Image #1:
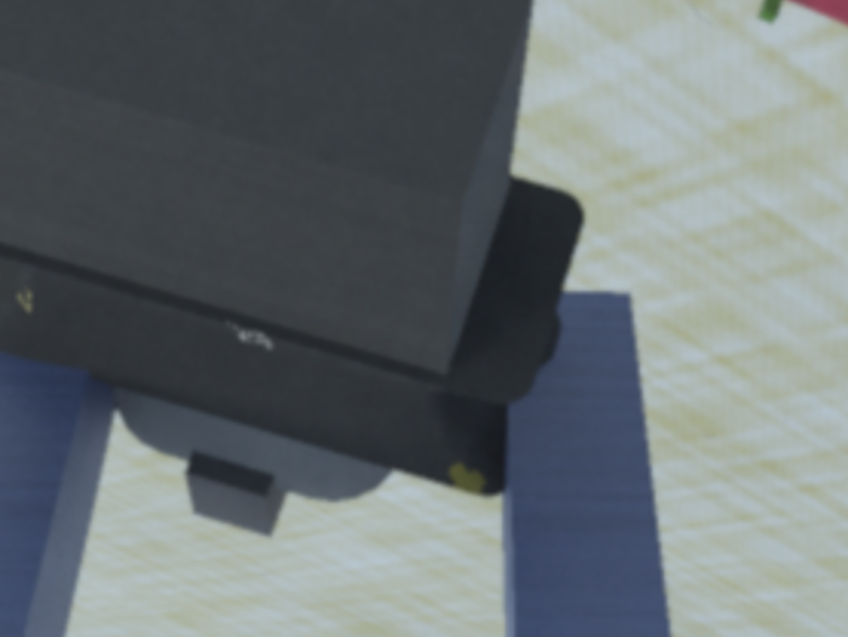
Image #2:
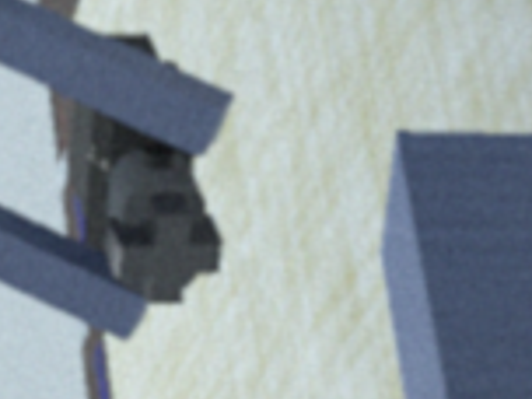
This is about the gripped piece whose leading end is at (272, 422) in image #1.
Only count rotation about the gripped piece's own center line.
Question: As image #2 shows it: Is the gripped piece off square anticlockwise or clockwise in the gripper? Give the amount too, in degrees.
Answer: anticlockwise, 16°
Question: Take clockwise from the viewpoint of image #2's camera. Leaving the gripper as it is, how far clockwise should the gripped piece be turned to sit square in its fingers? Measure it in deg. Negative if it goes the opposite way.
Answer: 16
